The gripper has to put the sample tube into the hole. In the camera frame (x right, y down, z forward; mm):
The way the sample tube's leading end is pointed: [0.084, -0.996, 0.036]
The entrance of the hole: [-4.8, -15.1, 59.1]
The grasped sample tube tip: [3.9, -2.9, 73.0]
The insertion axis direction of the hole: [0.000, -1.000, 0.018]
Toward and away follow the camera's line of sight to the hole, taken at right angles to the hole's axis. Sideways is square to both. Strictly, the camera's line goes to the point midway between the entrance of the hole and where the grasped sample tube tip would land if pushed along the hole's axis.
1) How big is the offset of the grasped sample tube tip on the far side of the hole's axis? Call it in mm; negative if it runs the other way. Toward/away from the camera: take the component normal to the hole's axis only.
14.0
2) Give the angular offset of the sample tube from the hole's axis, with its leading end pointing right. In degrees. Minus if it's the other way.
5
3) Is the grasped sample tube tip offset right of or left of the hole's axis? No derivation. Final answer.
Right
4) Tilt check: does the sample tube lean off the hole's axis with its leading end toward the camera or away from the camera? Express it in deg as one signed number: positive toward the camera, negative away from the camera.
-1
